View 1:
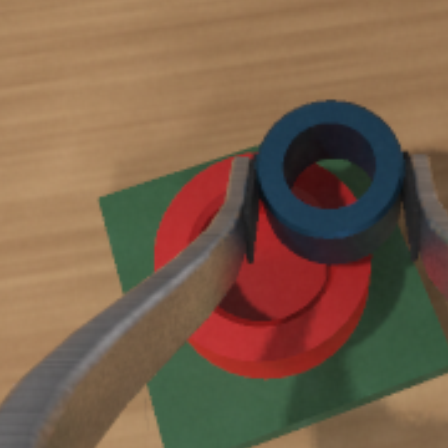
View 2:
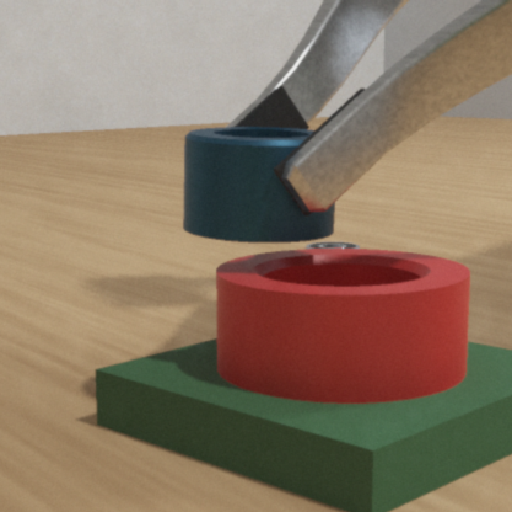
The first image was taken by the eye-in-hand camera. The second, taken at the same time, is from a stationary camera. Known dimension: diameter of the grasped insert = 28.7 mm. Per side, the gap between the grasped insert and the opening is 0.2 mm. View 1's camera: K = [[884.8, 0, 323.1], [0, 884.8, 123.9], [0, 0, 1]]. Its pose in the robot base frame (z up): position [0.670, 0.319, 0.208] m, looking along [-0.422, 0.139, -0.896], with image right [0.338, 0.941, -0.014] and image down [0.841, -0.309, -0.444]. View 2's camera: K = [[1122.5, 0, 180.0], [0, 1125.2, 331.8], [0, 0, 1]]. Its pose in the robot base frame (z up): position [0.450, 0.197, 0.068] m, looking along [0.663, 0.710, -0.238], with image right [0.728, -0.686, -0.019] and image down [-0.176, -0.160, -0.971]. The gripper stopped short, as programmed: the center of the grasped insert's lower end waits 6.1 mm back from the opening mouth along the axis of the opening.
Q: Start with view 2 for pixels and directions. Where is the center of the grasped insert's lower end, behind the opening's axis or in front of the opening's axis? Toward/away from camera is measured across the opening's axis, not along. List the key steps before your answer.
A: View 2: lower end at [258, 229], opening at [341, 269]
View 1: lower end at [333, 198], opening at [262, 250]
Let g be the gap along the axis, d the offset away from view 2's camera, and s the offset to the right in view 2
s ≈ -15.5 mm
In view 2 it looks 7.5 mm out along the axis: 0.98 g + 0.18 d + 0.01 s = 7.5
In view 1 it looks 16.8 mm across the axis (right is positive): 0.72 d - 0.69 s = 16.8
Solving: g = 6.3 mm, d = 8.5 mm
Final answer: Behind
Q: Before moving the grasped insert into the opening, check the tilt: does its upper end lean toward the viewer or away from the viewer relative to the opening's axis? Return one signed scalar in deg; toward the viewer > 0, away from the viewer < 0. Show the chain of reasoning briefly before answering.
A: Lower end at [258, 229]
10 mm back along its center line: [259, 176]
If it were straight, that would be at [257, 176]
The difference has a component of 0.1 px toward the viewer
At about 0.59 px/mm, that's 0.1 / 0.59 = 0.2 mm
Its upper end leans asin(0.2 / 10) = 1° that way, so its lower end points away from the viewer
Final answer: 1
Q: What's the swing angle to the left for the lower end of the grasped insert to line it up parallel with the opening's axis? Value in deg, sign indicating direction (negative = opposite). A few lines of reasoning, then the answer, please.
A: Lower end at [258, 229]
10 mm back along its center line: [259, 176]
If it were straight, that would be at [257, 176]
The difference has a component of 2.0 px to the right
At about 5.31 px/mm, that's 2.0 / 5.31 = 0.4 mm
Its upper end leans asin(0.4 / 10) = 2° that way, so its lower end points to the left
Final answer: -2
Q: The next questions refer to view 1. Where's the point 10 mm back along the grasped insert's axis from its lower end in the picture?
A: [331, 180]
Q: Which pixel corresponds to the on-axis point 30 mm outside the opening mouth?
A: [250, 198]
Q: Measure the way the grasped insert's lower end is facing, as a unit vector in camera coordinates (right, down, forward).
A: [0.05, 0.42, 0.90]
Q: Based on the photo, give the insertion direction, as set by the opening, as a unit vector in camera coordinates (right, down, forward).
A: [0.01, 0.44, 0.90]
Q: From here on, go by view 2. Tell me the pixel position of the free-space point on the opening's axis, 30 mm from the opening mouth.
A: [343, 101]
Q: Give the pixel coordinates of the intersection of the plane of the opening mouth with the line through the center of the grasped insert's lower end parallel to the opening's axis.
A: [258, 261]
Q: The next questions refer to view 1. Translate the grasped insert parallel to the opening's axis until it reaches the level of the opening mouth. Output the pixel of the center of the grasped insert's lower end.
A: [333, 208]
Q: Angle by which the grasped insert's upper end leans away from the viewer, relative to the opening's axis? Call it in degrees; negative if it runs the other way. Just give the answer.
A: -1
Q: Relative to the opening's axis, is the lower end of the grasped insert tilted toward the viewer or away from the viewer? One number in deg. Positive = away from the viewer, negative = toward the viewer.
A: 1
